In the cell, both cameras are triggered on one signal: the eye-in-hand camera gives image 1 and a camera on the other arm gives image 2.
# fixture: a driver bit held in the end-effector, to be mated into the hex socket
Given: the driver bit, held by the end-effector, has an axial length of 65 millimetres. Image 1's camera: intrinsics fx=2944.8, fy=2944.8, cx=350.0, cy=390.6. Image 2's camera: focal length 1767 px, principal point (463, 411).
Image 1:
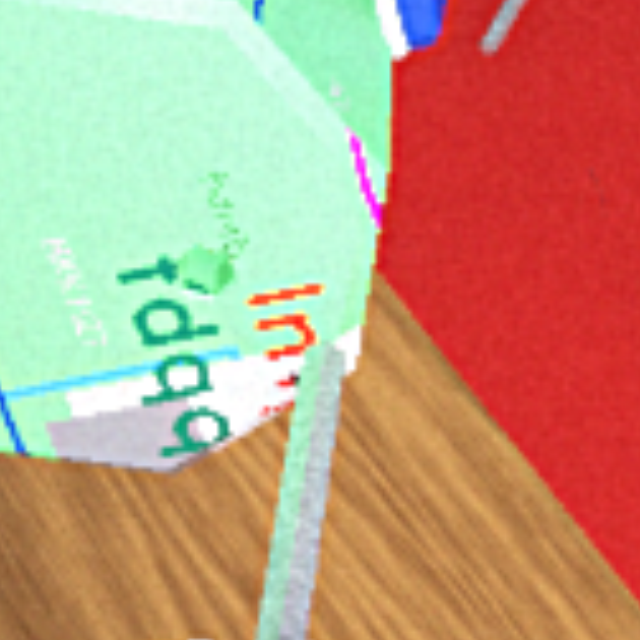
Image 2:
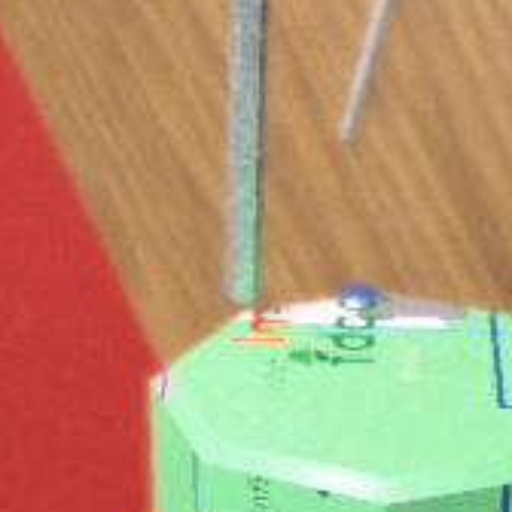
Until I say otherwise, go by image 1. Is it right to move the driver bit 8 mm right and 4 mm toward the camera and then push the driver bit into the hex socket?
Not yet. That move goes the wrong way. Tilt the driver bit's rear end 3 degrees right, pivoting on its tip. Twist it 17 degrees counterclockwise, as seen from its rear end. Move the driver bit 8 mm left and 4 mm toward the camera. Then push it straight in.

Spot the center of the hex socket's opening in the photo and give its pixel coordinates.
(204, 274)

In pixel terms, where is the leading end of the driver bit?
(324, 357)

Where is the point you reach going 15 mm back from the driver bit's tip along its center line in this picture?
(304, 489)

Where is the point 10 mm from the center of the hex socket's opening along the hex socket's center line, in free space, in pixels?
(193, 361)

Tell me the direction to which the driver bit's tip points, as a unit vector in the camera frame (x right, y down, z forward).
[0.08, -0.56, 0.83]

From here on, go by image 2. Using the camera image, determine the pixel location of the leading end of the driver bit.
(241, 297)

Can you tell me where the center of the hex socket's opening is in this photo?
(309, 354)

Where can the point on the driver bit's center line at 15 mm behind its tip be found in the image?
(245, 140)

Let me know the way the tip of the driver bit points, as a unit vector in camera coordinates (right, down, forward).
[-0.08, 0.88, 0.47]

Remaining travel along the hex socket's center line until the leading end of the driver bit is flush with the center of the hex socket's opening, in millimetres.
3 mm

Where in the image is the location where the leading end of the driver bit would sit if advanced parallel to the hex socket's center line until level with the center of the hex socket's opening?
(242, 322)

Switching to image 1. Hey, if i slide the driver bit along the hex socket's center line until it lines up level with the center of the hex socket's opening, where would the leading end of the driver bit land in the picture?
(326, 335)
